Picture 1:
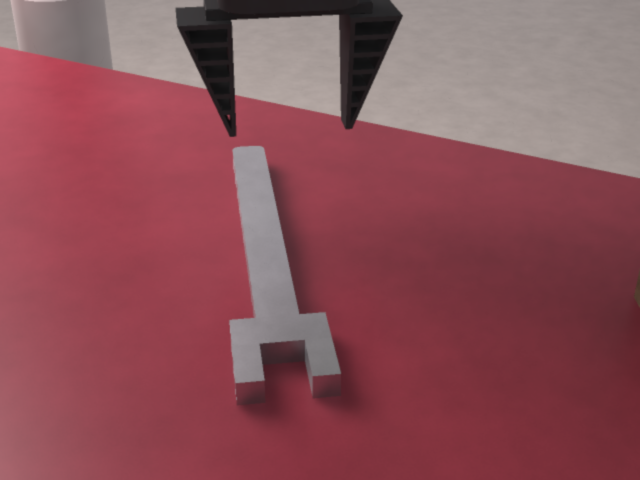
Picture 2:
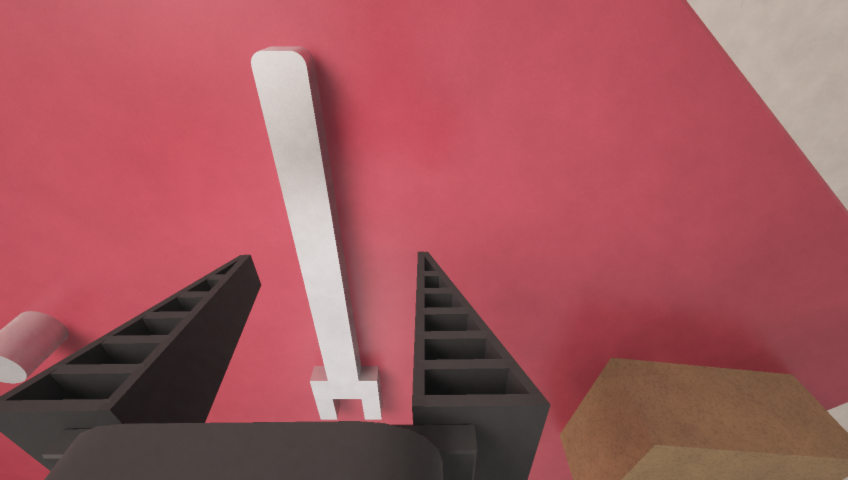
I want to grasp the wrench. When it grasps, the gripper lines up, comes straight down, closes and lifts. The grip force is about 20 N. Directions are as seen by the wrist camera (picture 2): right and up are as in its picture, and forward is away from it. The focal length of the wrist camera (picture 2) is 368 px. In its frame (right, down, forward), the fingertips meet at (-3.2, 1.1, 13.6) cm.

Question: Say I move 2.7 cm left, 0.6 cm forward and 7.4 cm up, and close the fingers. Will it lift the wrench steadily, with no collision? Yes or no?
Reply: No

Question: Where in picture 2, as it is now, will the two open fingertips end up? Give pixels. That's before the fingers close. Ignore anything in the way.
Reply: (192, 76) and (347, 72)
